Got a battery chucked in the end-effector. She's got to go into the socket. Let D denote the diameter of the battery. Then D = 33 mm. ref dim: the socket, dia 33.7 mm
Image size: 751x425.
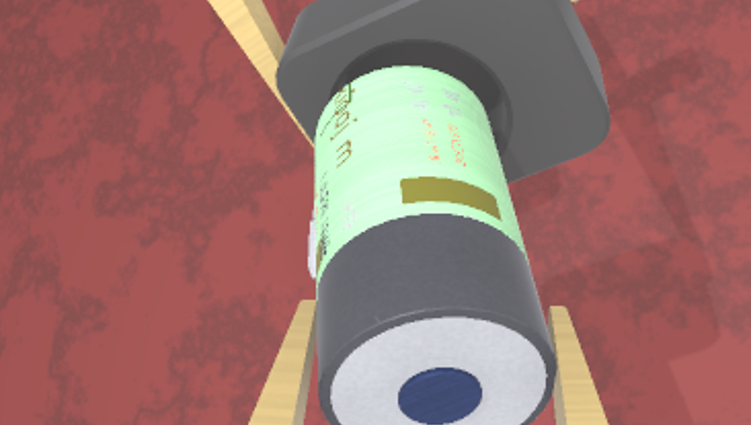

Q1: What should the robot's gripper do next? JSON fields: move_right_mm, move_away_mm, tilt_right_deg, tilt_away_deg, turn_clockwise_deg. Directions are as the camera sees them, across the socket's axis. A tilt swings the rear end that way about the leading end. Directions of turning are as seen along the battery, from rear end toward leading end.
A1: {"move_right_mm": 2.6, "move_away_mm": -0.2, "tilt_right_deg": -9, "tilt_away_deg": 1, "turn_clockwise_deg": 0}

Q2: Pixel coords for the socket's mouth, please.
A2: (419, 121)

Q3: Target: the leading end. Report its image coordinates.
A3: (402, 141)

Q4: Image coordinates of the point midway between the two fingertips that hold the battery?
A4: (433, 314)

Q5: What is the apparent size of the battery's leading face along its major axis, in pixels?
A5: 175 px

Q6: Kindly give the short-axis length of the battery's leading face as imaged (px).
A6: 143 px

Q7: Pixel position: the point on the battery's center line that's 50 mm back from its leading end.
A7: (431, 335)

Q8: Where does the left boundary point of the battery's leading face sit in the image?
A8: (315, 137)

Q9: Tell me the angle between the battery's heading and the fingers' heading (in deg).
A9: 8 deg

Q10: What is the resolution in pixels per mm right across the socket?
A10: 5.2

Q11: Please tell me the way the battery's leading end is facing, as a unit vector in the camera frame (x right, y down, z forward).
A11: [-0.10, -0.51, 0.85]

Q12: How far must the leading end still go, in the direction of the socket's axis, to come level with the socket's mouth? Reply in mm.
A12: 7.1 mm

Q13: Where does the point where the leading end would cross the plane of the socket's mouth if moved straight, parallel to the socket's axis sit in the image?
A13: (405, 120)
